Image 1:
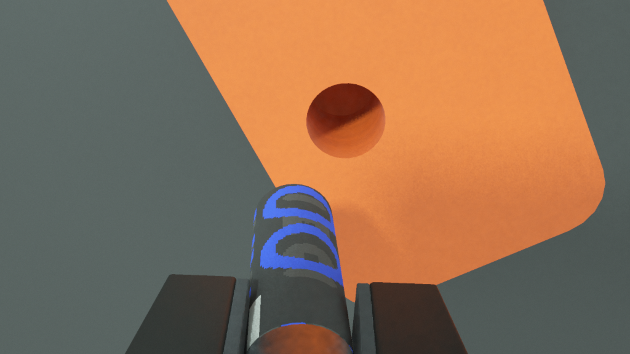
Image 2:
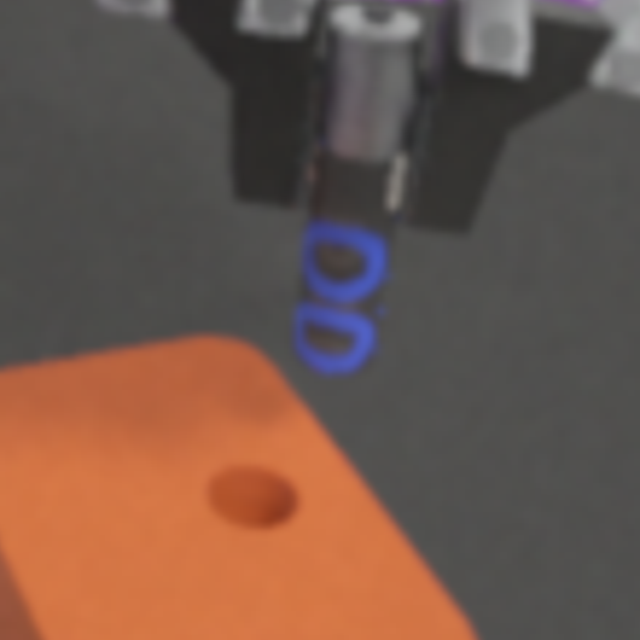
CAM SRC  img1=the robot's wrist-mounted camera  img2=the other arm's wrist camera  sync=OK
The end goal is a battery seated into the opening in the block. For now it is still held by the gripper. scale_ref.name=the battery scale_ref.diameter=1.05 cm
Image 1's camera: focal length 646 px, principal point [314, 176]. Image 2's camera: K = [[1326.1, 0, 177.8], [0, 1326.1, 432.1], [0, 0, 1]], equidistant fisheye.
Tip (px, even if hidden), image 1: [293, 217]
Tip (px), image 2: [334, 353]
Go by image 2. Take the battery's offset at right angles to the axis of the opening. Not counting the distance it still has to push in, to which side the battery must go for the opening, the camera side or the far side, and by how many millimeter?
To the camera side, 8.1 mm.
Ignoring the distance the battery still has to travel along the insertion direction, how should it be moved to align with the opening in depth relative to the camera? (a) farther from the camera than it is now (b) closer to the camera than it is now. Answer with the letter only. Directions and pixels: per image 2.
b
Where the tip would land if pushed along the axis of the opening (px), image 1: [297, 164]
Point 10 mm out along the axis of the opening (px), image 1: [348, 144]
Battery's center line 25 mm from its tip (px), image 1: [298, 337]
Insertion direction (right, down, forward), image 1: [0.01, -0.40, 0.92]
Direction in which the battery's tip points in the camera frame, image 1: [-0.05, -0.42, 0.91]
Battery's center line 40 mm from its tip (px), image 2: [372, 53]
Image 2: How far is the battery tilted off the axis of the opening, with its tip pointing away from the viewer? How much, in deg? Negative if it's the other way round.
-1
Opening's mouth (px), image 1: [345, 121]
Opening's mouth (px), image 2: [252, 496]
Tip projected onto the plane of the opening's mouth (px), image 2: [310, 466]
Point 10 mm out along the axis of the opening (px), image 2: [263, 436]
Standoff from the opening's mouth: 18.7 mm
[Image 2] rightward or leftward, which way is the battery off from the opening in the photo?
rightward
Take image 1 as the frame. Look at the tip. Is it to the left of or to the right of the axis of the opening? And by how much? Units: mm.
Left, 7.7 mm
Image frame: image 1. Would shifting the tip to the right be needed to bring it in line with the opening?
Yes
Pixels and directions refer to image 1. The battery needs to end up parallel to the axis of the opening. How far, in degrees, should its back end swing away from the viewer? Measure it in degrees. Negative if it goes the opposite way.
-1
